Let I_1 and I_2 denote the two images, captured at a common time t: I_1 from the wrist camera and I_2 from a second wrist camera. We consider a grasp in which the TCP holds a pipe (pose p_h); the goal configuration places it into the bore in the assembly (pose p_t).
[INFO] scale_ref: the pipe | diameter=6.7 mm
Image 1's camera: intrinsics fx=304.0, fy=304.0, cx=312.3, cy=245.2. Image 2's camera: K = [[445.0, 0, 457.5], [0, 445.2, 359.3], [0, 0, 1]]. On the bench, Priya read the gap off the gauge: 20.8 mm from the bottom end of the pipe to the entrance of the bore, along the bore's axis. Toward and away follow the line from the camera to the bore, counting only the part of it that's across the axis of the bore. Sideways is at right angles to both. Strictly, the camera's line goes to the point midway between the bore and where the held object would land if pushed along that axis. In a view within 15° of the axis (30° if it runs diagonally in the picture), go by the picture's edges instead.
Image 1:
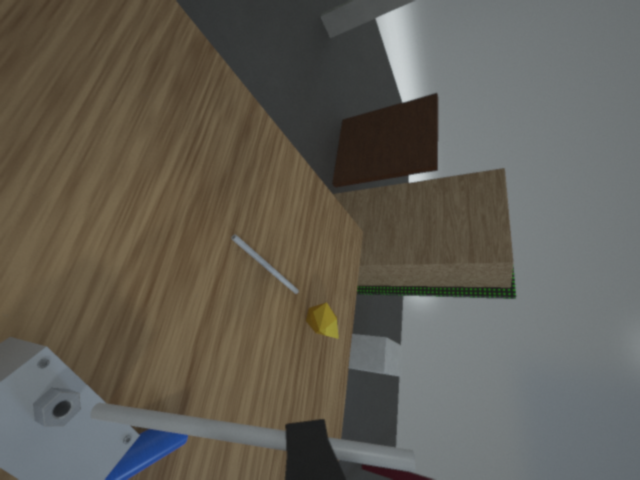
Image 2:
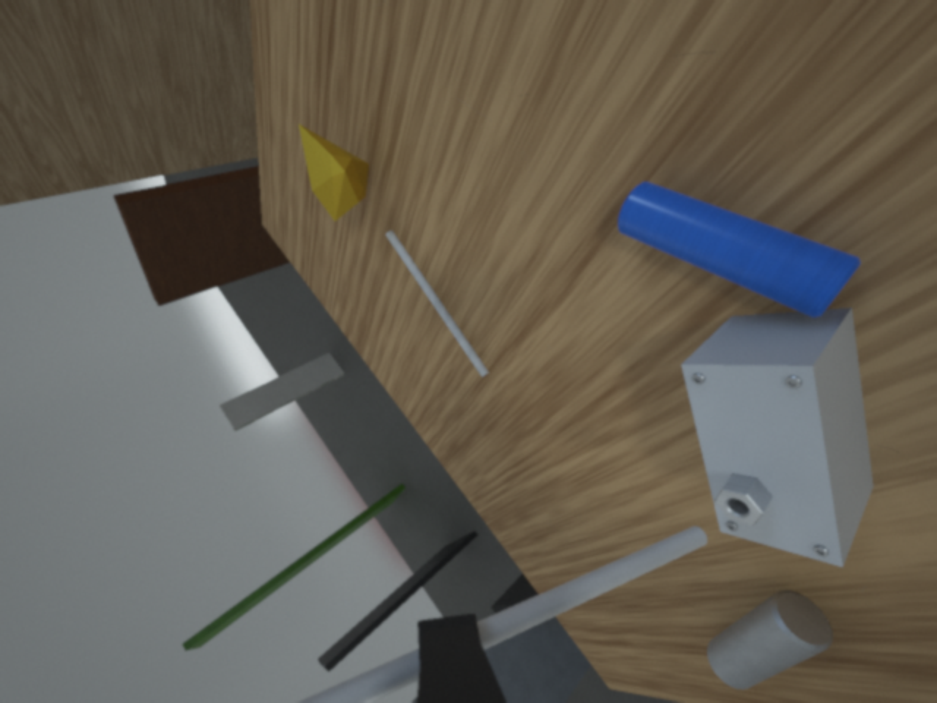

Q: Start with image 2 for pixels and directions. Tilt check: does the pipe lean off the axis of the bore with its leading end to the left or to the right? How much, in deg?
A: right, 19°
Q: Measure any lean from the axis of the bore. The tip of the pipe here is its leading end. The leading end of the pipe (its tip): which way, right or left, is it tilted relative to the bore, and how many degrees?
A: Right, 19°
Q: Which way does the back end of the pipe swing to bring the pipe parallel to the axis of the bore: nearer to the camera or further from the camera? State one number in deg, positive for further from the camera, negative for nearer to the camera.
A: 7
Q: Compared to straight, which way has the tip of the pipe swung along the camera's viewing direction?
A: Away from the camera
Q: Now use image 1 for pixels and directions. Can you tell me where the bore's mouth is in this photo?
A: x=62, y=409
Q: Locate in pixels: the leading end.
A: x=96, y=410
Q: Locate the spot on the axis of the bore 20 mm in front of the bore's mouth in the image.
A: x=83, y=418
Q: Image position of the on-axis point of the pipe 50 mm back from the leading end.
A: x=197, y=426
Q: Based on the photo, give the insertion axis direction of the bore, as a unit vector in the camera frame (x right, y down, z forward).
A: [-0.86, 0.05, 0.50]
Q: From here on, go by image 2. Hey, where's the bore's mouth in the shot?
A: x=737, y=507
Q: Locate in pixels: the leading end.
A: x=698, y=535
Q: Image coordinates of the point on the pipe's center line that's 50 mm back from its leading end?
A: x=587, y=586
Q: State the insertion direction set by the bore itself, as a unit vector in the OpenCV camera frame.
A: [0.72, -0.43, 0.54]
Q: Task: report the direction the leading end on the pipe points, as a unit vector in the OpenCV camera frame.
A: [0.91, -0.17, 0.39]
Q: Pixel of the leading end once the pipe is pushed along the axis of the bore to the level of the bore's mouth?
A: x=722, y=500
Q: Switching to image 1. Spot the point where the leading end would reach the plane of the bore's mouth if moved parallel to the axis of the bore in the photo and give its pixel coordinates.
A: x=75, y=401
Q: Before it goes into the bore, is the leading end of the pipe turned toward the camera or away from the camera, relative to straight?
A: toward
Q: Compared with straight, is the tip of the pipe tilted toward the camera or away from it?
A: The tip is tilted 18° toward the camera.
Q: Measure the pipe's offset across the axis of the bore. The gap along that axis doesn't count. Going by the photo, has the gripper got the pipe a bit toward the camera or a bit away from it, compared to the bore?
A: A bit away from the camera, 2.6 mm.
